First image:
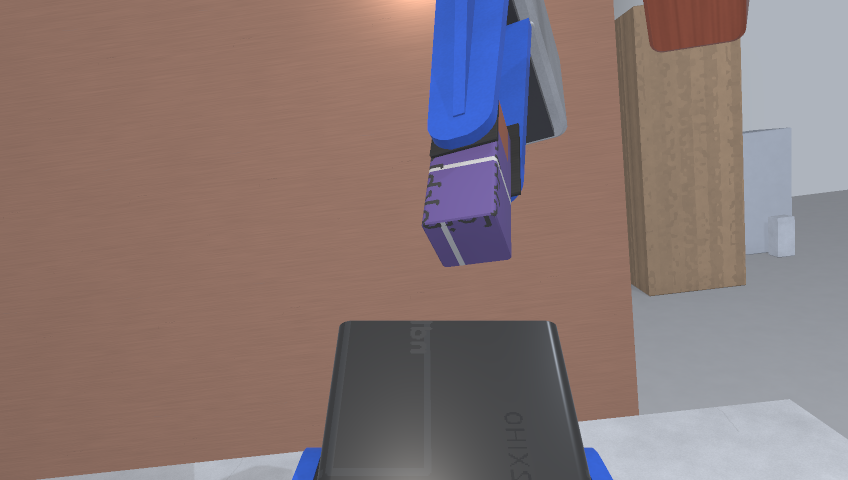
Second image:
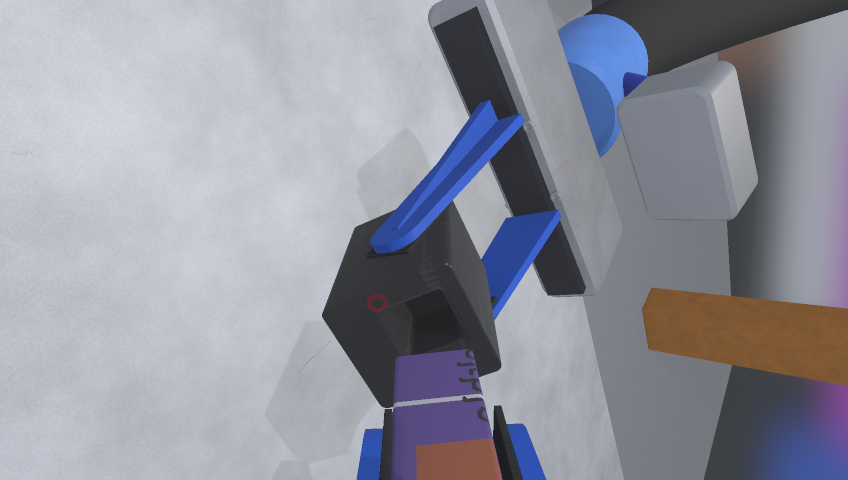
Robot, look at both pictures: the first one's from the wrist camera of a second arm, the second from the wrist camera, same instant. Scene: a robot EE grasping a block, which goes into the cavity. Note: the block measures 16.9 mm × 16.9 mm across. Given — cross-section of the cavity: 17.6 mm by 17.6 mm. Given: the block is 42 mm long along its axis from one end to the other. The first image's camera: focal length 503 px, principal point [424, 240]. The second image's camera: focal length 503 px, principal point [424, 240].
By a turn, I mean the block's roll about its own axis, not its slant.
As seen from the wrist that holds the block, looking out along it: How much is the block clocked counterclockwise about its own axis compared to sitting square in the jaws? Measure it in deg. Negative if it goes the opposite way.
5
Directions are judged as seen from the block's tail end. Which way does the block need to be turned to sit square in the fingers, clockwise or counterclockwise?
clockwise
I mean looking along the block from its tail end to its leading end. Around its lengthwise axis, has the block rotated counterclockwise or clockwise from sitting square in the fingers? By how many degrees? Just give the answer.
5 degrees counterclockwise
